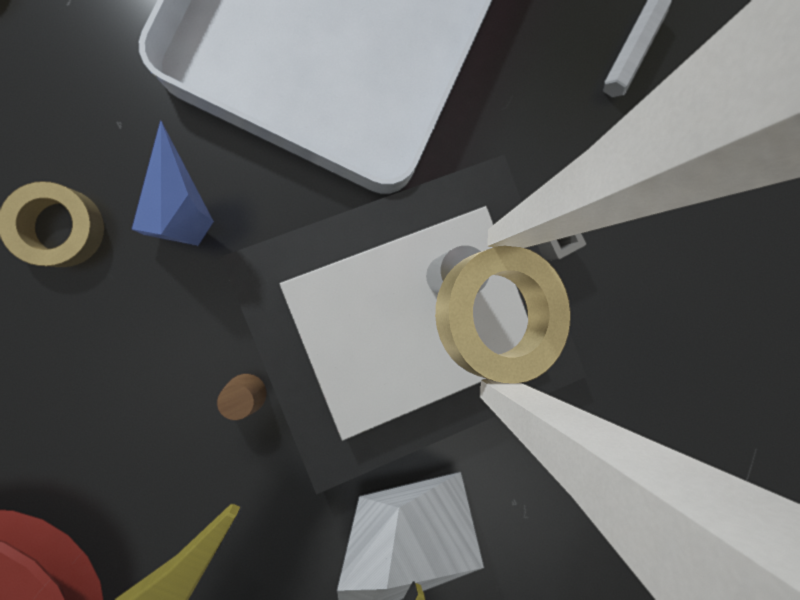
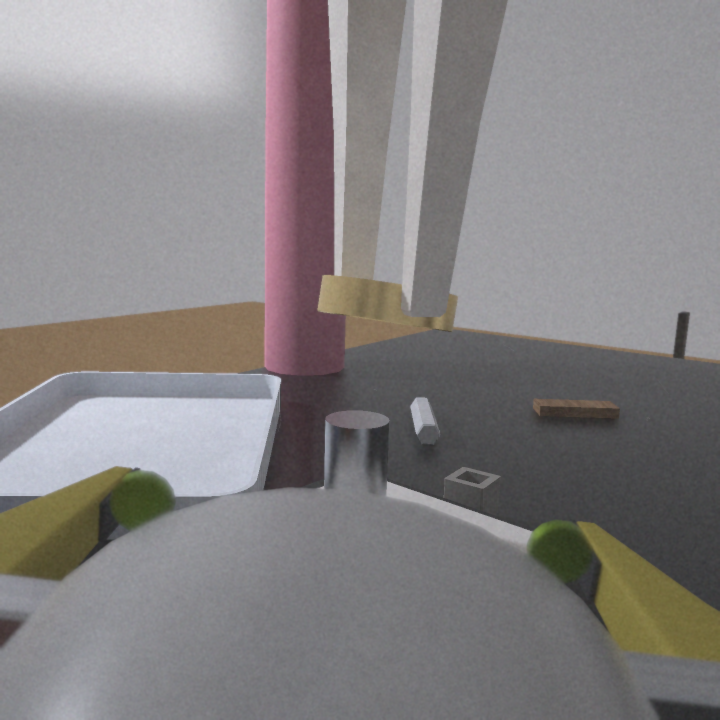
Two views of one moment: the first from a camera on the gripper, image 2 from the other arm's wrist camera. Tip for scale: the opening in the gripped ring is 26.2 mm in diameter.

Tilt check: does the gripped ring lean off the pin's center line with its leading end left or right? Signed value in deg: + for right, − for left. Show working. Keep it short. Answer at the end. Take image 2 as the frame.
Leading end at (384, 321)
10 mm back along its center line: (389, 289)
If it were straight, that would be at (385, 288)
The difference has a component of 4.1 px right
At about 3.32 px/mm, that's 4.1 / 3.32 = 1.2 mm
Its back end leans asin(1.2 / 10) = 7° that way, so its leading end points left
So: -7
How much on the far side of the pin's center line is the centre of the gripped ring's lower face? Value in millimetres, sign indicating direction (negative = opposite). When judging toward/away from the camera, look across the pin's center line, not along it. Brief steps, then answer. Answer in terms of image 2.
Image 2: leading end at (384, 321), pin at (357, 419)
Image 1: leading end at (493, 314), pin at (465, 270)
Let g be the gap along the axis, d the offset away from image 2's camera, and s the offset to the right in image 2
s ≈ 7.7 mm
In image 2 it looks 29.7 mm out along the axis: 0.96 g + 0.29 d - 0.01 s = 29.7
In image 1 it looks 16.3 mm across the axis (down is positive): -0.71 d + 0.7 s = 16.3
Solving: g = 35.7 mm, d = -15.4 mm
So: -15.4
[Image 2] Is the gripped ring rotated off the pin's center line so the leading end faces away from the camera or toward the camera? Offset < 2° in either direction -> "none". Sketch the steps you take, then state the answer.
If it were straight, the gripped ring would be seen about 82° from end-on
It's seen about 90° from end-on
Its back end leans 90 - 82 = 8° away from the camera, so its leading end points toward the camera
So: Toward
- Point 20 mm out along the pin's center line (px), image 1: (480, 266)
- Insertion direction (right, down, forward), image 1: [-0.10, 0.00, 0.99]
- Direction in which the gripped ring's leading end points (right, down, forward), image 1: [-0.28, 0.07, 0.96]
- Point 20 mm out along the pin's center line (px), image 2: (359, 361)
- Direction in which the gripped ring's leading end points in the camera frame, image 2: [-0.15, 0.99, 0.06]
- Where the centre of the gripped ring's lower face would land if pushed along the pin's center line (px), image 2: (380, 434)
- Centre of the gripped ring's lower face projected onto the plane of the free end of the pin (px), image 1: (463, 311)
